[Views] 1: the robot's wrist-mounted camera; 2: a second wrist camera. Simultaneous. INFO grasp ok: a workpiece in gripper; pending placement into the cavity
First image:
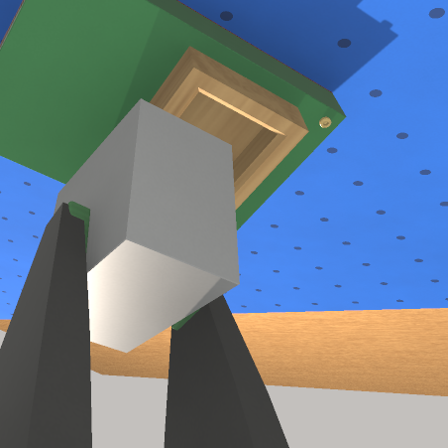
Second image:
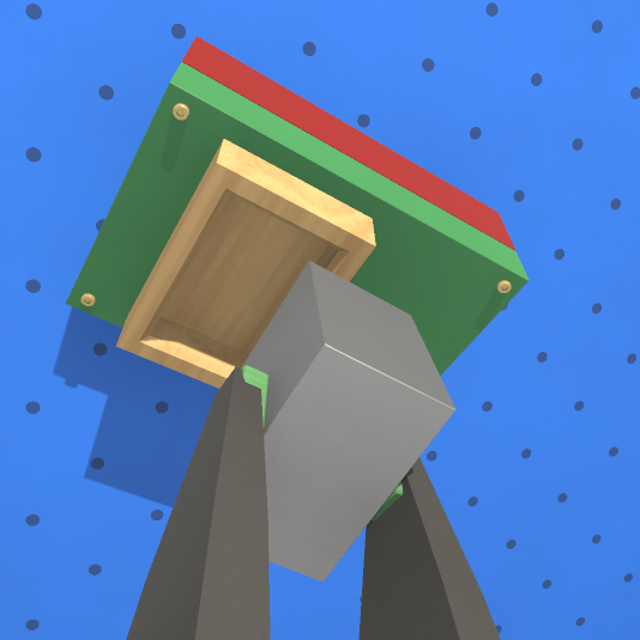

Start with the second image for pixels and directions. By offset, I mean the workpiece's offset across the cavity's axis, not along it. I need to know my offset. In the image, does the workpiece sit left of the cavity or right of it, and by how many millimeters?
Right of it, 21 mm
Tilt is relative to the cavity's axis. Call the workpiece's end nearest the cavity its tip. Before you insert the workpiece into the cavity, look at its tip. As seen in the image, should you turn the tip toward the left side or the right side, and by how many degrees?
The right side, 3.4 degrees
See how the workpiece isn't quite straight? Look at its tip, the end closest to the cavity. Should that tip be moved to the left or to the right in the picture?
Right
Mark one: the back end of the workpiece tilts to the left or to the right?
right
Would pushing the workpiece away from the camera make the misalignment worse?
Yes
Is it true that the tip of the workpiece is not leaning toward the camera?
Yes
